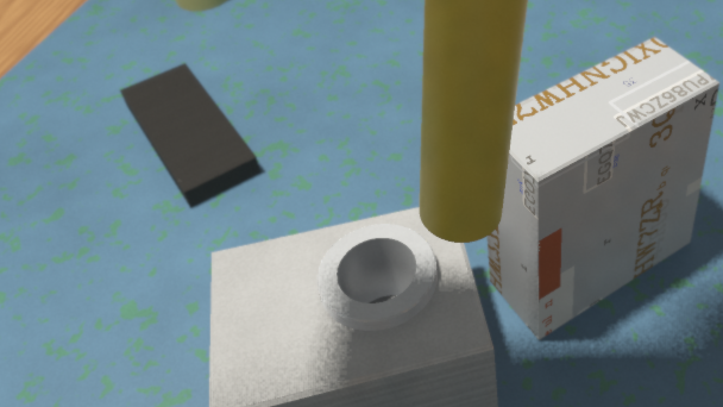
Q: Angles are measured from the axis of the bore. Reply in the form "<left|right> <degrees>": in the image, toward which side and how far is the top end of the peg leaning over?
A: right 7

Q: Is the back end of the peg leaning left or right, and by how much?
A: Right, 7°

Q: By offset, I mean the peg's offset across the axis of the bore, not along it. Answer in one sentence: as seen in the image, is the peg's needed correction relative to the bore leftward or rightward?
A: Its needed correction is leftward.

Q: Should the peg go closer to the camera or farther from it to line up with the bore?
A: Farther
